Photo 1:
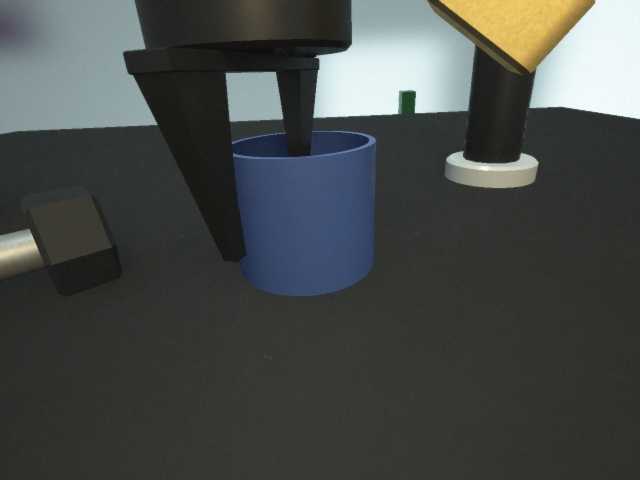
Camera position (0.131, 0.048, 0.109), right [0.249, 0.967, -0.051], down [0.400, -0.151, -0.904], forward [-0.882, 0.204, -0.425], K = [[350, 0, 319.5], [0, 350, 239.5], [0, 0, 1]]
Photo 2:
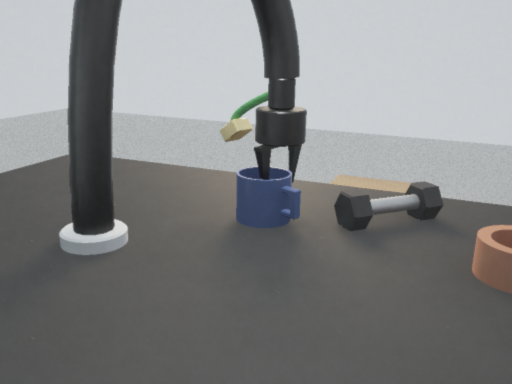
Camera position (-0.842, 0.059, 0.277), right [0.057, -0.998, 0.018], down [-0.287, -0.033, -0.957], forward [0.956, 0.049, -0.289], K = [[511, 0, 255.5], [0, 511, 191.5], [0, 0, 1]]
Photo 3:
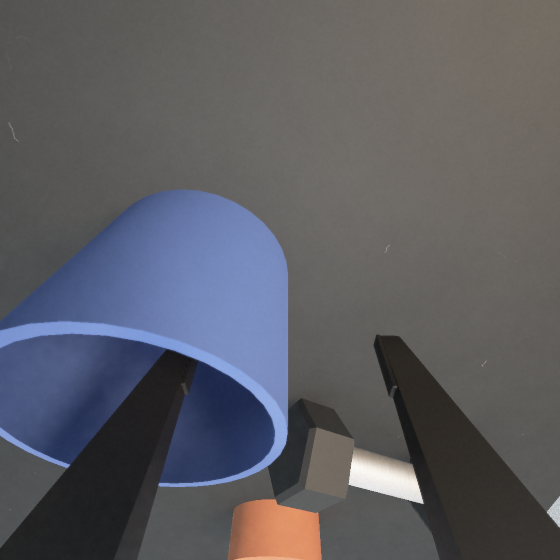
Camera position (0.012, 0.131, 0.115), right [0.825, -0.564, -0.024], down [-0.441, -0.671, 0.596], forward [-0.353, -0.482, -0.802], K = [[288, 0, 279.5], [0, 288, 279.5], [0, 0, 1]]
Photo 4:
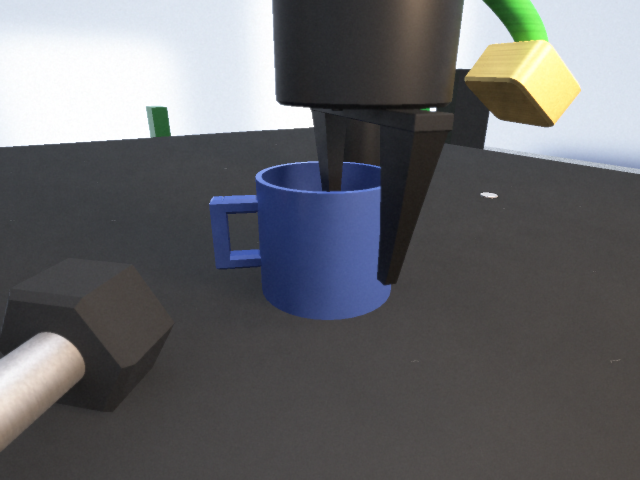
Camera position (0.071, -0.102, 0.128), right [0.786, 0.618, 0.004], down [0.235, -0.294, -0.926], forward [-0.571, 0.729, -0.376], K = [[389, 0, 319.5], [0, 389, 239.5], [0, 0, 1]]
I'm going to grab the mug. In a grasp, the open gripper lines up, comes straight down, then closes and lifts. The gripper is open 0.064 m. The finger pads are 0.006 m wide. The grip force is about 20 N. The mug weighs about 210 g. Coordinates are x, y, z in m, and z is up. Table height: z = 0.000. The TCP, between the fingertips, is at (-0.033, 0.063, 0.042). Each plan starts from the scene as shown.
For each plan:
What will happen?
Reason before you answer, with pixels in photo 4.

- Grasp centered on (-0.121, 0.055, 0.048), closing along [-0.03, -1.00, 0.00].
Open fingertips: (193, 226) and (272, 202)
Their height above the table: 0.048 m
Way in: clear.
The fingers overlap it by 0.014 m from their tips.
They only catch its edge, so the first finger pushes it aside.
Answer: A finger catches its edge, and pushes it aside.

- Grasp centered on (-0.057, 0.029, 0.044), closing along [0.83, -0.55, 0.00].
Open fingertips: (268, 235) and (297, 286)
Their height above the table: 0.044 m
Way in: a finger hits the mug at (262, 183).
Answer: A finger hits the mug on the way in.

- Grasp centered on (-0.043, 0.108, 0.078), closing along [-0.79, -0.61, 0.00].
Open fingertips: (333, 170) and (438, 170)
Their height above the table: 0.078 m
Way in: clear.
Between the pads: nothing. They close 0.003 m short of it.
Answer: The fingers miss it, and close on air.

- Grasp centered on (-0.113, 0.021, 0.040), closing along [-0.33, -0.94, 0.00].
Open fingertips: (143, 255) and (252, 232)
Their height above the table: 0.040 m
Way in: a finger hits the mug at (255, 177).
Answer: A finger hits the mug on the way in.

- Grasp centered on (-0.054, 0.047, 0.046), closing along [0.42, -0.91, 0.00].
Open fingertips: (290, 270) and (321, 225)
Their height above the table: 0.046 m
Way in: clear.
The fingers overlap it by 0.029 m from their tips.
Width at the pads: 0.003 m
Once gripped, the pads press on it head-on.
Weight: about 210 g
Center of mass: (318, 242), 0.039 m horizontally from the middle of where it's gripped
The pads can hold that.
Answer: It's held firmly, and lifts cleanly.
